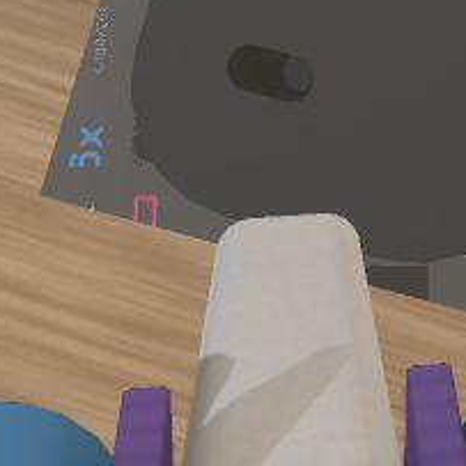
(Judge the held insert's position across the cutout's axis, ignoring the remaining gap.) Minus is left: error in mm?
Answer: 5.3 mm
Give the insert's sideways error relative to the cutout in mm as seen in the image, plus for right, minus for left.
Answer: +5.3 mm
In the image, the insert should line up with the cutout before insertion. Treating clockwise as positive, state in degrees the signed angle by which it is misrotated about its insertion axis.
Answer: -17°
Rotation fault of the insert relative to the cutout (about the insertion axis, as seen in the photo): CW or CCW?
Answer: CCW
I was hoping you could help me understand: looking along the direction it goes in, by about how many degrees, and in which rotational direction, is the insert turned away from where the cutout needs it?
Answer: 17° counterclockwise
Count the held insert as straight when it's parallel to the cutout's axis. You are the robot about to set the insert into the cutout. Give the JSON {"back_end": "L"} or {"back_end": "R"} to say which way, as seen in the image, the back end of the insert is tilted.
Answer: {"back_end": "R"}
